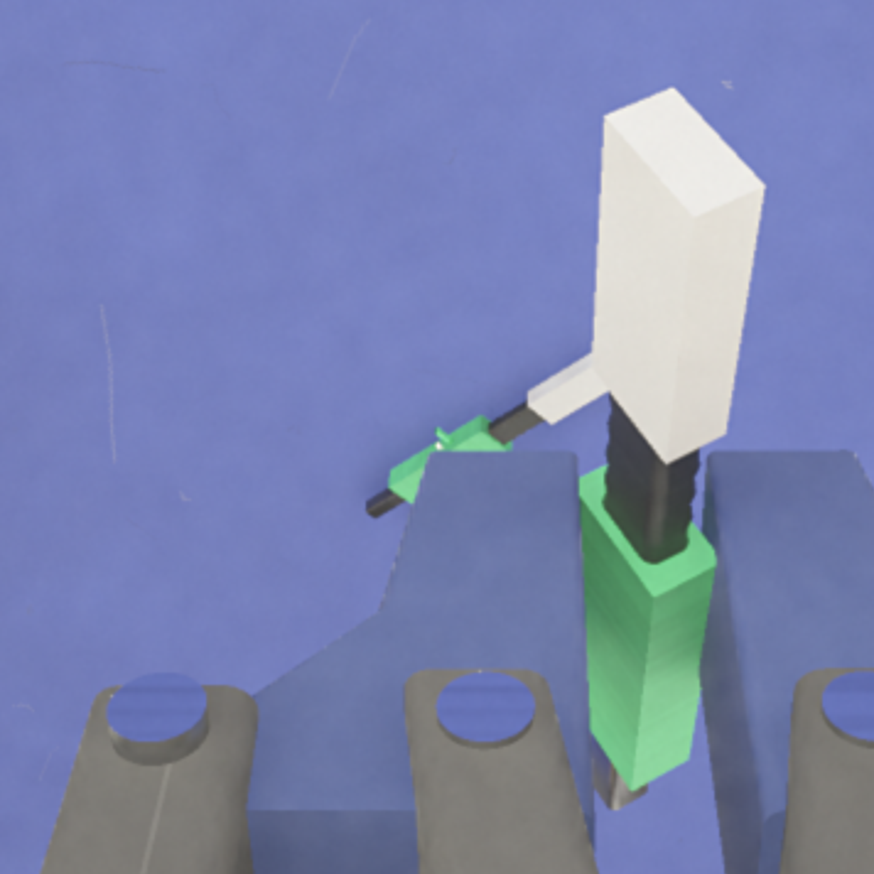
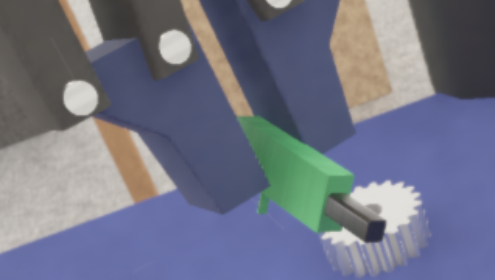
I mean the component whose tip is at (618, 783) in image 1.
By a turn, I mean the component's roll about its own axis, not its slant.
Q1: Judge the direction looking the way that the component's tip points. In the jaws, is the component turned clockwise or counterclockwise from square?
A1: Counterclockwise
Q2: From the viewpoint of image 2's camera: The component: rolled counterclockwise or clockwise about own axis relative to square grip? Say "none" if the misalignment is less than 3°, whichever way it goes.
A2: Clockwise
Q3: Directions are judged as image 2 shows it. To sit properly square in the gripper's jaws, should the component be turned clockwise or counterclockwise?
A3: Counterclockwise
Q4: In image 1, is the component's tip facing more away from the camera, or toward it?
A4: Away
